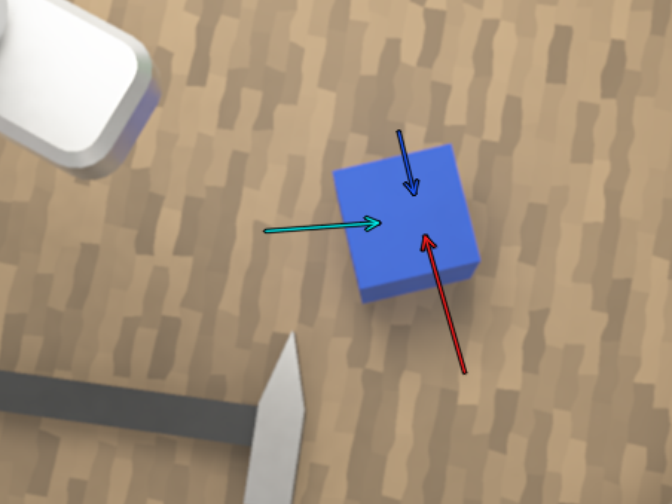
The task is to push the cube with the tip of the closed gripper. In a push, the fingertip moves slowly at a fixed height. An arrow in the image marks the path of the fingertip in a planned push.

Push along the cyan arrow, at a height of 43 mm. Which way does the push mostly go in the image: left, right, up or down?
right

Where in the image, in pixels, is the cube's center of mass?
(404, 227)

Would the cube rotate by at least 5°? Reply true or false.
false
